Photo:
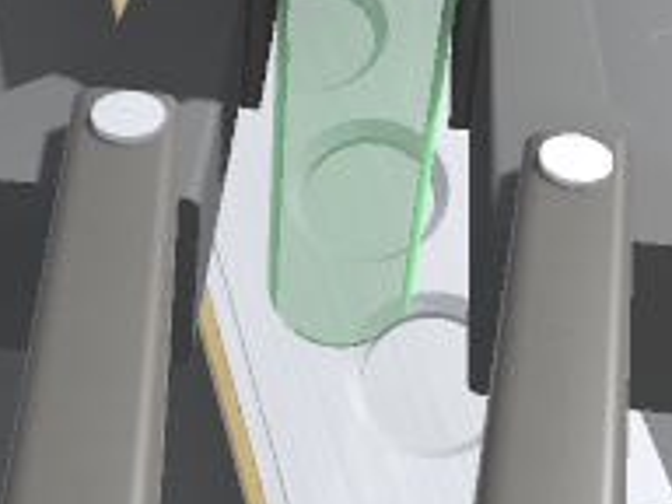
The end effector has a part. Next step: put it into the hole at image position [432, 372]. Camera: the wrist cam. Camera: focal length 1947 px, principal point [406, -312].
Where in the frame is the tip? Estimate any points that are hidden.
[339, 283]
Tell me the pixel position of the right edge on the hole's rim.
[503, 371]
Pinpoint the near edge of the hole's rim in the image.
[434, 443]
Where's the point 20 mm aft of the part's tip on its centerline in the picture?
[349, 179]
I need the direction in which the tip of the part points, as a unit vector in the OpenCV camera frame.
[-0.07, 0.70, 0.72]
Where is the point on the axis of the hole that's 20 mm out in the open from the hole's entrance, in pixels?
[434, 281]
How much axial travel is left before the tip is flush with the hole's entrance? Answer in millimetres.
15.7 mm
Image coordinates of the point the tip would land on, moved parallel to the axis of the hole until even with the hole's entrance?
[343, 354]
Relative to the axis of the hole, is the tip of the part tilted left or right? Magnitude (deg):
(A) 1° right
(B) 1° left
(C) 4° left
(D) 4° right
C
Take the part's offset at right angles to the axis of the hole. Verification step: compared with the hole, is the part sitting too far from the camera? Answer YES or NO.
YES
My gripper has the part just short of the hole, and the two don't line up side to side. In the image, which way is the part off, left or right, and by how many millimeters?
Left, 9.3 mm
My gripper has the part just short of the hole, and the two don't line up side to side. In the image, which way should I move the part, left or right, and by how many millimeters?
Right, 9.3 mm
